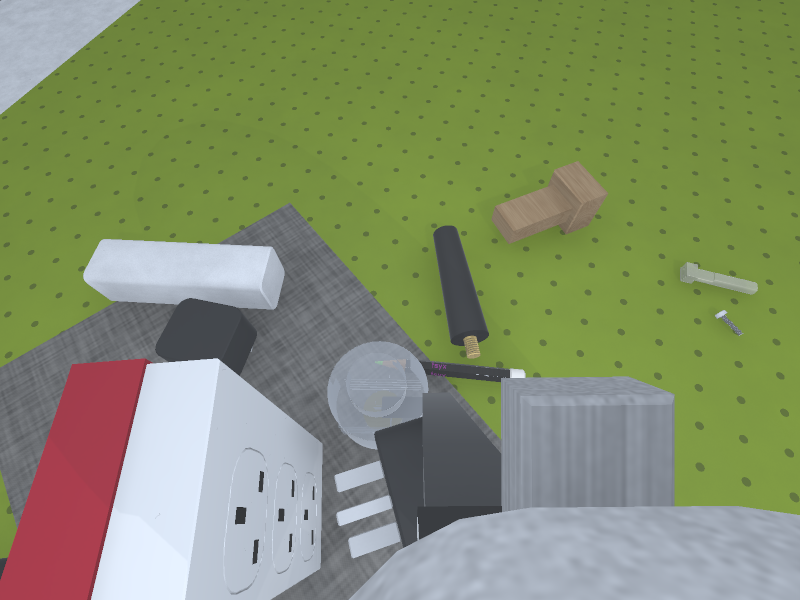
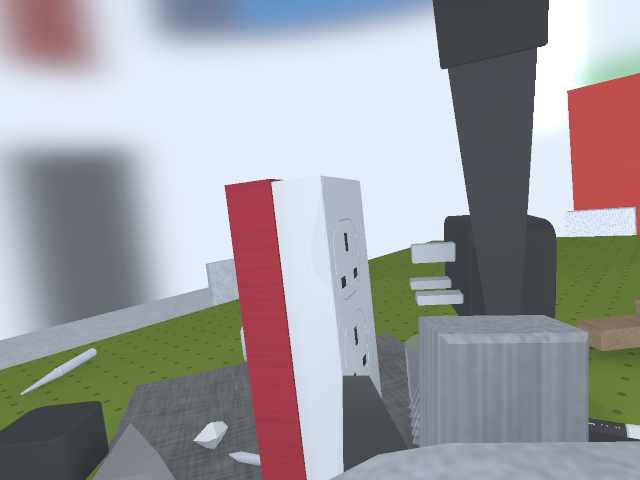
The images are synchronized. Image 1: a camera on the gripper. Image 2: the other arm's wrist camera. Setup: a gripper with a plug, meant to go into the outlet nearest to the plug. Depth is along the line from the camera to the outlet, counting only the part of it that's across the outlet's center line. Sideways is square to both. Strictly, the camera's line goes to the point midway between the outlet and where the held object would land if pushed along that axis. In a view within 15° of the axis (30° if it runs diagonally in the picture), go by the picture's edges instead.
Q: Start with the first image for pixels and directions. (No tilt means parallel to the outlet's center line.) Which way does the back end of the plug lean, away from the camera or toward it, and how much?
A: Away from the camera, 2 degrees.
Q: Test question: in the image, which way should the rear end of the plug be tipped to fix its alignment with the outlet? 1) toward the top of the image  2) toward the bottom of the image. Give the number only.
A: 2
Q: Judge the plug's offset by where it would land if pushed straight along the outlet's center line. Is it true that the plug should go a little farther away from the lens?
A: No
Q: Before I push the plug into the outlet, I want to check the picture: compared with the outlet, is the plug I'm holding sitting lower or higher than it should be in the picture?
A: lower
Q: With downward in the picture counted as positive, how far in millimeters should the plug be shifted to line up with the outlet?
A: -3.0 mm
